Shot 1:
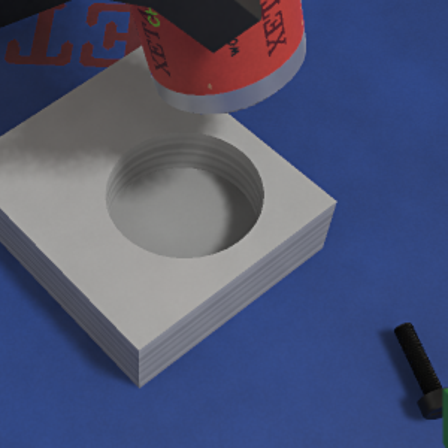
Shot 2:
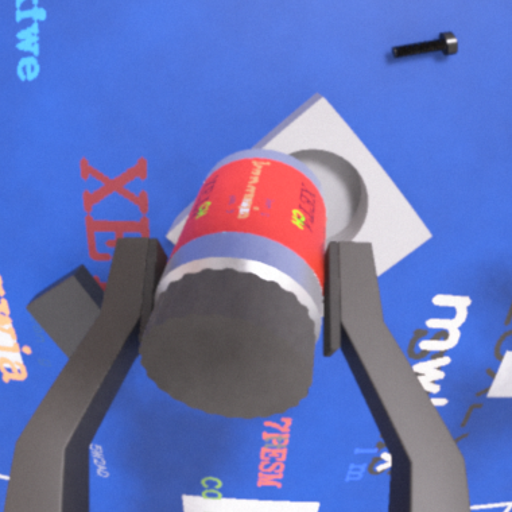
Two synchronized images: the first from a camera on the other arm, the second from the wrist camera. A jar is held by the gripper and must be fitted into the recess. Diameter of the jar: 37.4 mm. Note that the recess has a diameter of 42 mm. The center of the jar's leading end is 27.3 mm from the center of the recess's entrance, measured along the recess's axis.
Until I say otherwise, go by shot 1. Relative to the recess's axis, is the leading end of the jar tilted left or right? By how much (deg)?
right, 15°
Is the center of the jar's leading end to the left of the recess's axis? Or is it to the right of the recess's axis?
right
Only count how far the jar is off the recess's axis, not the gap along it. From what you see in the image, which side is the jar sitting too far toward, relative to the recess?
The right
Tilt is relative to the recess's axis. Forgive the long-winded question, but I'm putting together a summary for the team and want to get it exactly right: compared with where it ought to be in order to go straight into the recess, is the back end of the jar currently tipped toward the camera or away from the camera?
Away
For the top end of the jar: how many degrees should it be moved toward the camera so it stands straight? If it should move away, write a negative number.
+6°
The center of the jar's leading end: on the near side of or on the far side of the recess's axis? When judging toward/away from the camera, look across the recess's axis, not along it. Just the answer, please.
far side
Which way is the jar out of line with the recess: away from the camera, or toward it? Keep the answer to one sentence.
It is out of line away from the camera.
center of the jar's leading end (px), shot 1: (229, 67)
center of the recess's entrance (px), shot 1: (184, 192)
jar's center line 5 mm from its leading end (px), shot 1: (225, 50)
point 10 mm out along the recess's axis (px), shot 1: (185, 168)
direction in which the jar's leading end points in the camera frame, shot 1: [0.32, 0.56, 0.77]
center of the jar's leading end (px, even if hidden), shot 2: (264, 201)
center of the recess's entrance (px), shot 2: (312, 205)
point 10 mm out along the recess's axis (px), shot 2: (314, 214)
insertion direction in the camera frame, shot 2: [0.03, -0.53, 0.85]
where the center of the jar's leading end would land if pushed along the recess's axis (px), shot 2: (264, 178)
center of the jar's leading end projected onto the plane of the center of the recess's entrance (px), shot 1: (221, 142)
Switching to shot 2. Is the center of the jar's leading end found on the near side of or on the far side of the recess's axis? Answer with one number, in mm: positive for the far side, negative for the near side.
-12.5
